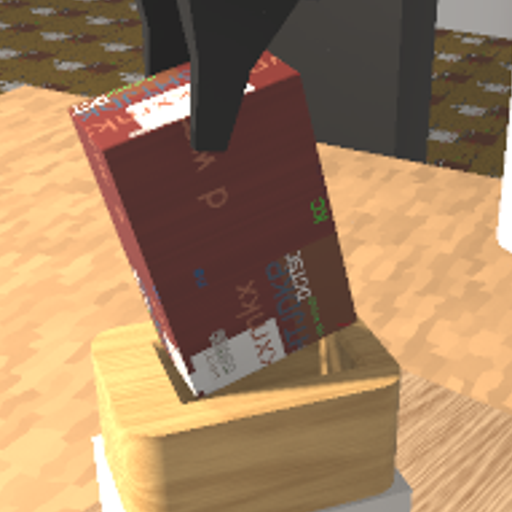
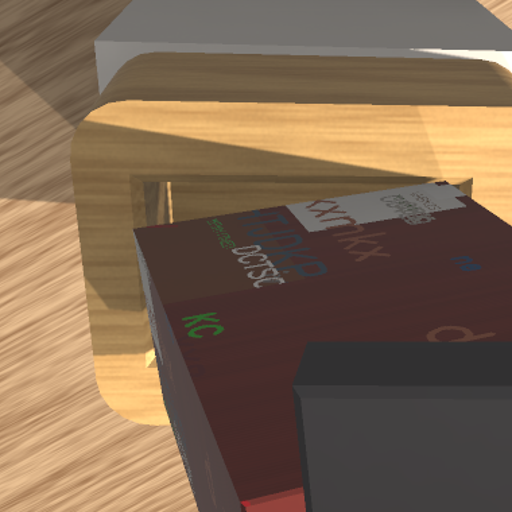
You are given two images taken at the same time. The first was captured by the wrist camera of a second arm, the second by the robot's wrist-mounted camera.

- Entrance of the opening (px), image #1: [258, 353]
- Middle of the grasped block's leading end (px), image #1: [259, 334]
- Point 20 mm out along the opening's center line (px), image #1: [257, 299]
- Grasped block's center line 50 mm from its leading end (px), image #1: [216, 201]
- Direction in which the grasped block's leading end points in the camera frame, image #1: [0.16, 0.76, 0.63]
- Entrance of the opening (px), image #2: [305, 275]
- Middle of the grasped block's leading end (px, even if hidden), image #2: [304, 290]
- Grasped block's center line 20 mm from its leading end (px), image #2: [337, 334]
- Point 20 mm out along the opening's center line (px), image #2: [307, 321]
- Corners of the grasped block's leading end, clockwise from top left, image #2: [135, 229], [442, 182], [446, 341], [165, 399]
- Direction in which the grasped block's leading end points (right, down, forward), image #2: [-0.36, -0.41, 0.84]
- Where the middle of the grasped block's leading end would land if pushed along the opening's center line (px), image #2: [303, 275]
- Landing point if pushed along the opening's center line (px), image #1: [259, 353]
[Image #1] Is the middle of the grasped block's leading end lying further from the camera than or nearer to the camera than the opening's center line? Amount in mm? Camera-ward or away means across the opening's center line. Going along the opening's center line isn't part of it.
Further, 0.1 mm
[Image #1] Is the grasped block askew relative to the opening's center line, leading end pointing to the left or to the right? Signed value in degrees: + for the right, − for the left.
13
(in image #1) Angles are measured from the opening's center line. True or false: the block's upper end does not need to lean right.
false
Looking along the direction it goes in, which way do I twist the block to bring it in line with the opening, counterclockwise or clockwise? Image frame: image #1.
Twist it 5° clockwise.
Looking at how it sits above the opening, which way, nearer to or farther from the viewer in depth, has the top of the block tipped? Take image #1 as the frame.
Toward the viewer
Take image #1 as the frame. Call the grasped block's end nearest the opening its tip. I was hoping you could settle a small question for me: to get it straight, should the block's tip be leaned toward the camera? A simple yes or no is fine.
Yes
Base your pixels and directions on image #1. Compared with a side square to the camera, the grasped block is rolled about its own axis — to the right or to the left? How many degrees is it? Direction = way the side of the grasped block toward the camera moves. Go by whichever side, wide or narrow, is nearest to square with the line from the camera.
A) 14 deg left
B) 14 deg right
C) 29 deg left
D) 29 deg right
B
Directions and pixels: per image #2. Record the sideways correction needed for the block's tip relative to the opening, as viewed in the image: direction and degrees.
Right, 14°
